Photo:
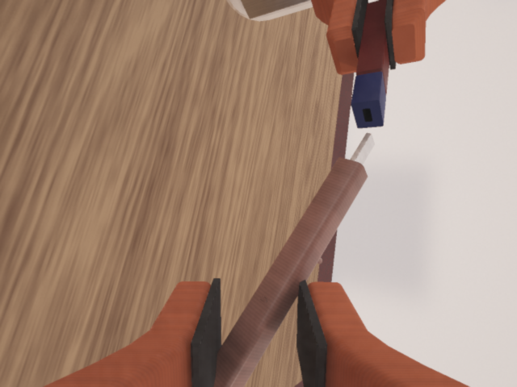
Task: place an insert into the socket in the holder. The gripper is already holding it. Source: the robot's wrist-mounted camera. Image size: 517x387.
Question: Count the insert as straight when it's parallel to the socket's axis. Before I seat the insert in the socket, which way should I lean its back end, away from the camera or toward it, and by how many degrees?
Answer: Toward the camera, by 6.7 degrees.
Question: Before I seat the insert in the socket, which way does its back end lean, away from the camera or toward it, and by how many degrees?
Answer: Away from the camera, by 6.7 degrees.
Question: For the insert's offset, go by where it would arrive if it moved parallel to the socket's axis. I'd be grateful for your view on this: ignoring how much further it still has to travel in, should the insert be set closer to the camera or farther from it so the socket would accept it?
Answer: farther
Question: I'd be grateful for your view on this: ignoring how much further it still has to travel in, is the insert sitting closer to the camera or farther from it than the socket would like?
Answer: closer
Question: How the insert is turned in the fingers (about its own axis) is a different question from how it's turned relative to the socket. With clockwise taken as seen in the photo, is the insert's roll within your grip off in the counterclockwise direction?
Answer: Yes
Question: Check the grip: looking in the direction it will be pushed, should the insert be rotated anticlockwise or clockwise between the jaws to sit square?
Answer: It should be rotated clockwise between the jaws.
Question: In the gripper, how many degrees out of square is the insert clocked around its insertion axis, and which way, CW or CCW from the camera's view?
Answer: 34.0° CCW
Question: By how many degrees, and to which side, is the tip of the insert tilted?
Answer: 21.0° to the right
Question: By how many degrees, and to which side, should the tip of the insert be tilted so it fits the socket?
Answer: 21.0° to the left
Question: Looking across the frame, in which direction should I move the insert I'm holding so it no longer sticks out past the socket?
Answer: To the left.
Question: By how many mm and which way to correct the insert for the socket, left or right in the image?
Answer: 1.4 mm left
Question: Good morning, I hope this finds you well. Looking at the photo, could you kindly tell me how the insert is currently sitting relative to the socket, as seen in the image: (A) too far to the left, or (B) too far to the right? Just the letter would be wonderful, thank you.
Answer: B
